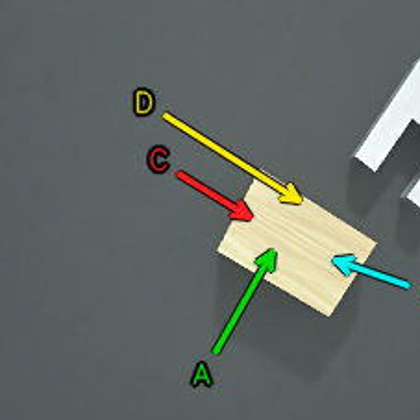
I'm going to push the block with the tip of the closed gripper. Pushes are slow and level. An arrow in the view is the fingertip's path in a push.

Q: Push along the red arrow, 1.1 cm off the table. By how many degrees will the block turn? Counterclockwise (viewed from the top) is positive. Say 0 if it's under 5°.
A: 0
